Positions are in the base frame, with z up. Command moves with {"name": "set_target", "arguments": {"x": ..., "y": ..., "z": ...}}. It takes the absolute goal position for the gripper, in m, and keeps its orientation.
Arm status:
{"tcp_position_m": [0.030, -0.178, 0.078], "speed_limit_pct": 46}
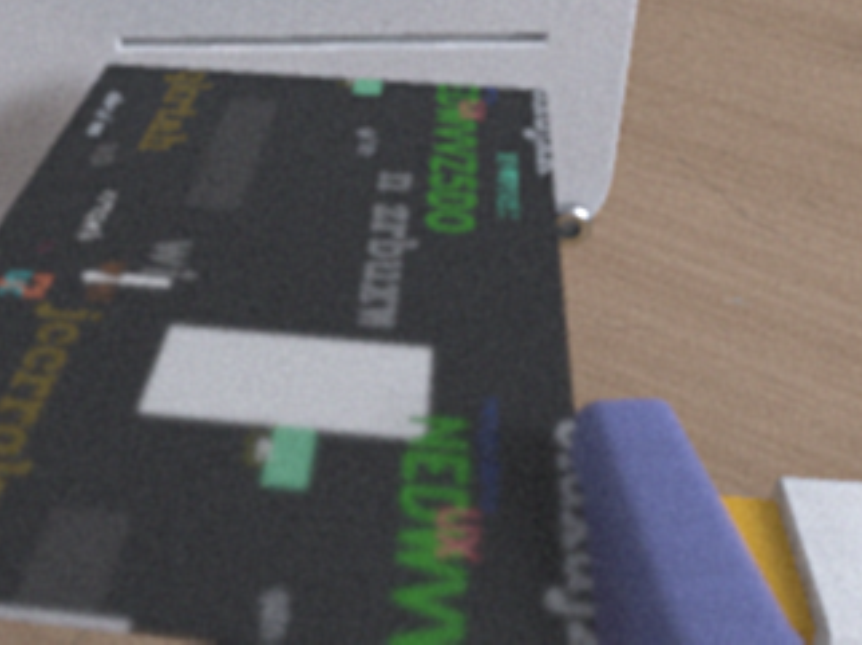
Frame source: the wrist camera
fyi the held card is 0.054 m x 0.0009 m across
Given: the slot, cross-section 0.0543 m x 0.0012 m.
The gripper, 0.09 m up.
{"name": "set_target", "arguments": {"x": 0.030, "y": -0.178, "z": 0.168}}
